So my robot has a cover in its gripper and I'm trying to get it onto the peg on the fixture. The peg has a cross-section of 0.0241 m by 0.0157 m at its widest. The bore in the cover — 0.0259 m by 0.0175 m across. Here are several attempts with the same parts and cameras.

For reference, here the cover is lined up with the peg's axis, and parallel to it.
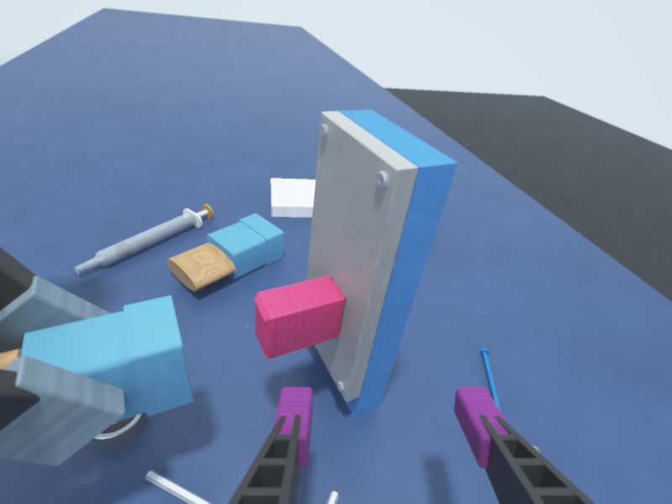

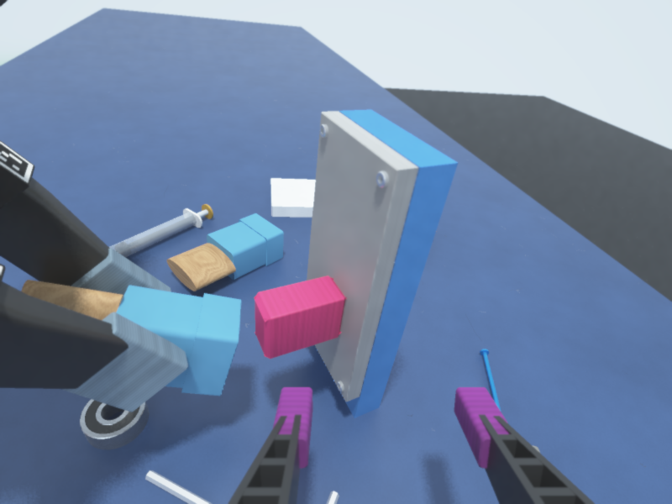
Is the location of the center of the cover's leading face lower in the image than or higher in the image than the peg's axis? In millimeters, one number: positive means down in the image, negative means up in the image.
5

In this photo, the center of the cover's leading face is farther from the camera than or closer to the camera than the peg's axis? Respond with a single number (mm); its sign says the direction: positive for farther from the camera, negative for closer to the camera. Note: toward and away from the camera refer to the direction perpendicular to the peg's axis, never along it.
15

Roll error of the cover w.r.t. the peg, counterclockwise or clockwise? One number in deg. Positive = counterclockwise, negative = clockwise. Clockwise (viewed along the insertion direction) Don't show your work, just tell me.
2

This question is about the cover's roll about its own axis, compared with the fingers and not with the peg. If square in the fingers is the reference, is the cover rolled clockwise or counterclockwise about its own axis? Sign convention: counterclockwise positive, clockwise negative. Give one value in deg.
-3

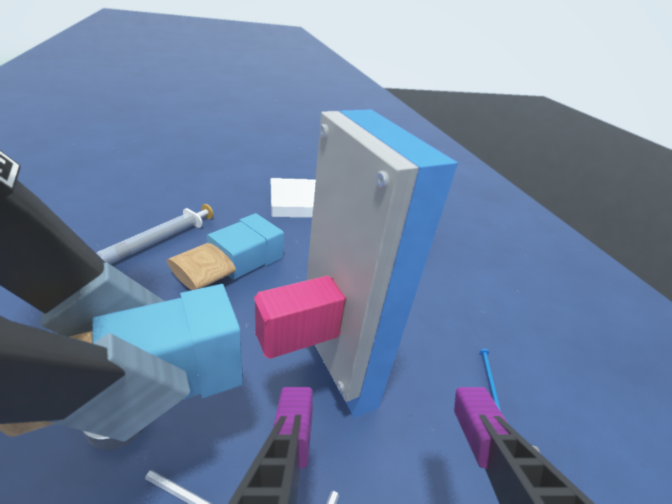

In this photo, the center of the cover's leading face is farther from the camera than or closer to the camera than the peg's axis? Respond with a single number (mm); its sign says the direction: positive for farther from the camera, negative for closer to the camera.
0

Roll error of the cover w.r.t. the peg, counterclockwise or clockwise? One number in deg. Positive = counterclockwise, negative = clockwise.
0

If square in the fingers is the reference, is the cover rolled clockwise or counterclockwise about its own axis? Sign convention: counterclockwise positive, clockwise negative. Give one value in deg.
0

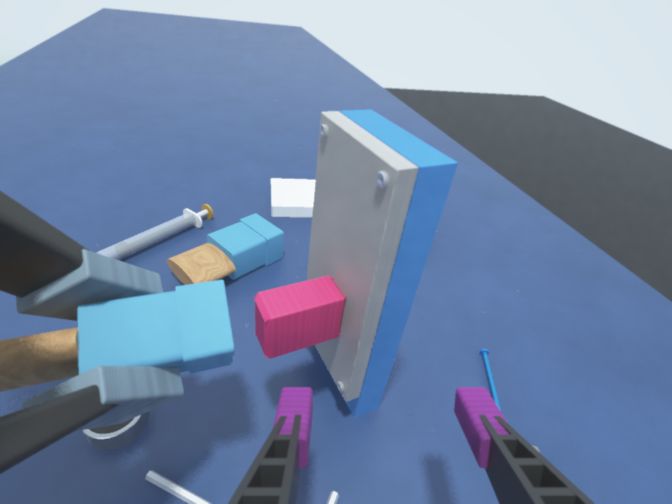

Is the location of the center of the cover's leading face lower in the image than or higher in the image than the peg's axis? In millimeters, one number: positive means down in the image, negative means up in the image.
-4

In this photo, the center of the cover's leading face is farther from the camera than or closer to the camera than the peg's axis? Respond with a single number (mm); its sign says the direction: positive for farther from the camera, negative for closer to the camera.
-7

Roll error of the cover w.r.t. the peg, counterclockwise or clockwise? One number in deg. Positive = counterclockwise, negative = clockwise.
-30

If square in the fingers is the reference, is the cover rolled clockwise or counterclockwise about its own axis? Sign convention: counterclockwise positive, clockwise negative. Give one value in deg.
-5

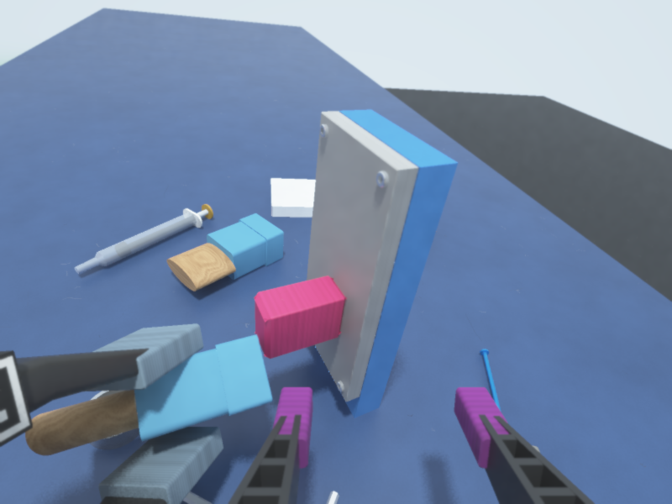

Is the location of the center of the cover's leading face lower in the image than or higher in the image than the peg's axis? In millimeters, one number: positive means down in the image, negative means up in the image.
17

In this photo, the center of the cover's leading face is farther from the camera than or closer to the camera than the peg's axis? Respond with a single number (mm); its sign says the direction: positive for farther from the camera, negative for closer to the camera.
8

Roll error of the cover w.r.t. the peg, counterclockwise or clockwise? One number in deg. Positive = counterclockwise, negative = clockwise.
-31

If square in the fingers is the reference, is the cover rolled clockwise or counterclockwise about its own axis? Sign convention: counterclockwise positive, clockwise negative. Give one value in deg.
26

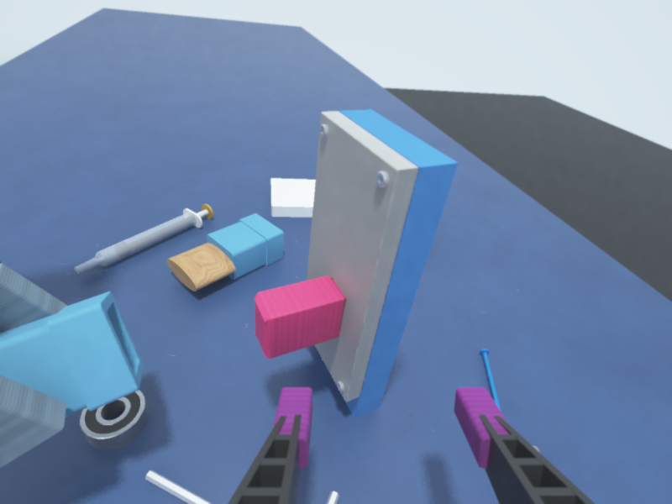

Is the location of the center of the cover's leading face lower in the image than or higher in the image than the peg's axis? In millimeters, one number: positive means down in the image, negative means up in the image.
-9

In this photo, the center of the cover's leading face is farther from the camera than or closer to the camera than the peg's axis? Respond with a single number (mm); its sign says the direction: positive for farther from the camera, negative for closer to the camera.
8

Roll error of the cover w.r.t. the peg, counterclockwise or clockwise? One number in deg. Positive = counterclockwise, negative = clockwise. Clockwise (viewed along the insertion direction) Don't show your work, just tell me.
32

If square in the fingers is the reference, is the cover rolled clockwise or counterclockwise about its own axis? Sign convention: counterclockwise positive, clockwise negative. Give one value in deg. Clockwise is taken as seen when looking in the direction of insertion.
31

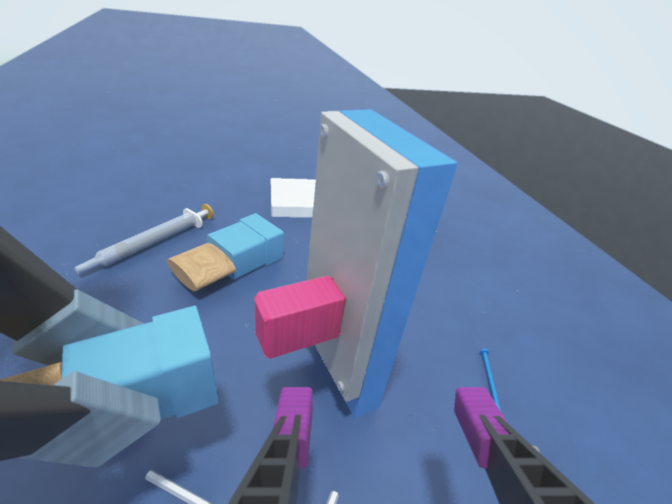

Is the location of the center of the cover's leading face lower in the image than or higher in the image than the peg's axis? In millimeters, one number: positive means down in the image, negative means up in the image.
5

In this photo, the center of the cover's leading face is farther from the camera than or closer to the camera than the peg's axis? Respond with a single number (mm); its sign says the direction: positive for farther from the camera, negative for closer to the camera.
6

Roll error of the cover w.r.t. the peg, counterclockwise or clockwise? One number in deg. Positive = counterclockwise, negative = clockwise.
-3

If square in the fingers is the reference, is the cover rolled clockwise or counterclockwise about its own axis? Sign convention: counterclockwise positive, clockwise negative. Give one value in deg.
0

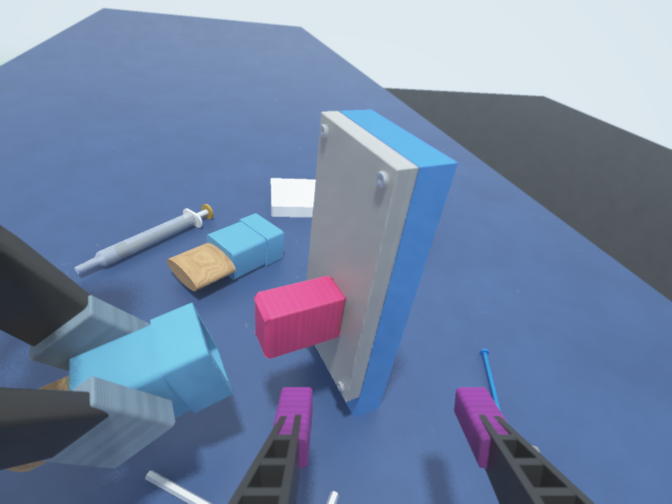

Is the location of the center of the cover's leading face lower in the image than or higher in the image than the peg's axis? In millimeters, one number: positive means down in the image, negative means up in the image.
3

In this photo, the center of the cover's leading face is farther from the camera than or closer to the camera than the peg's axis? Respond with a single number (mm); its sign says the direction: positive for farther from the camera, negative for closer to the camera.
4

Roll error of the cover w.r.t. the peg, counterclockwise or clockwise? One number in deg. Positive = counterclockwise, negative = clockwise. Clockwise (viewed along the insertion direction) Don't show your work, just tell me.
-3

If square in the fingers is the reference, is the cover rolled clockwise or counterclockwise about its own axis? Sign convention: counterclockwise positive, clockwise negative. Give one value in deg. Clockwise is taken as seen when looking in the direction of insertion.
0
